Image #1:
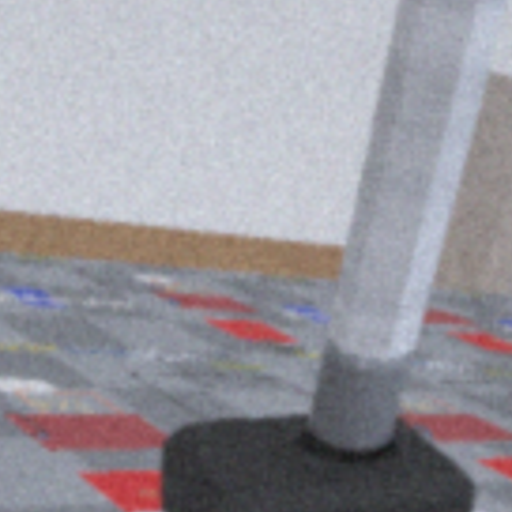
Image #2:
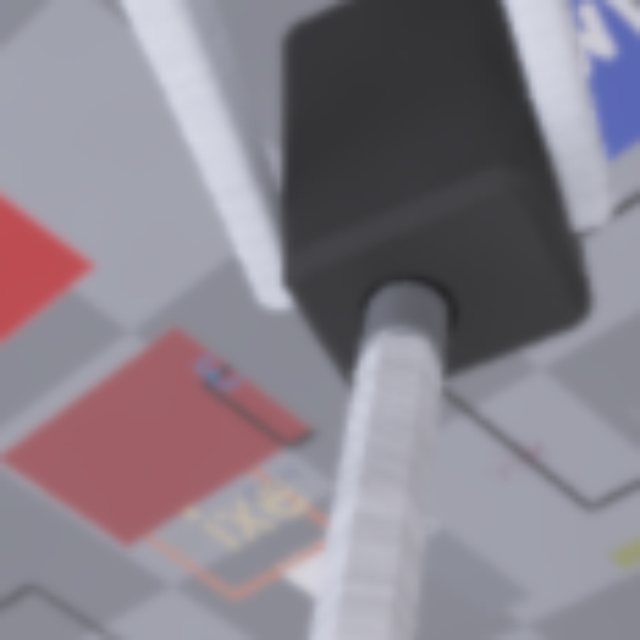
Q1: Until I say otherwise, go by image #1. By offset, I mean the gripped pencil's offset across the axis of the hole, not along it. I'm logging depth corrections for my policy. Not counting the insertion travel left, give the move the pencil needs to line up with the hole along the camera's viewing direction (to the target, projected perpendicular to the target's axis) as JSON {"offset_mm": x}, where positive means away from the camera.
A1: {"offset_mm": 1}
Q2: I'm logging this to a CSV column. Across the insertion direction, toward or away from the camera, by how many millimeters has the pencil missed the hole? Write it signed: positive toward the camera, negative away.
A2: 1
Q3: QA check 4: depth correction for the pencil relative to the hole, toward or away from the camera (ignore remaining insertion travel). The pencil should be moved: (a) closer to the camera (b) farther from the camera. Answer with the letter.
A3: b
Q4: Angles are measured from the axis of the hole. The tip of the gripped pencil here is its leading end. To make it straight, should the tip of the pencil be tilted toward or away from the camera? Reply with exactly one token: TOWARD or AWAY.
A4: TOWARD
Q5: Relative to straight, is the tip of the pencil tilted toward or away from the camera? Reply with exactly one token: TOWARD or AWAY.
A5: AWAY
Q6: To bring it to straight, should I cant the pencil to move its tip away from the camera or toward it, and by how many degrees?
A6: Tip toward the camera, 8°
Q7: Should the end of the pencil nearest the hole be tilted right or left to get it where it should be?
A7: right
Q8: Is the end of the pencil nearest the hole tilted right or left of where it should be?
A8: left
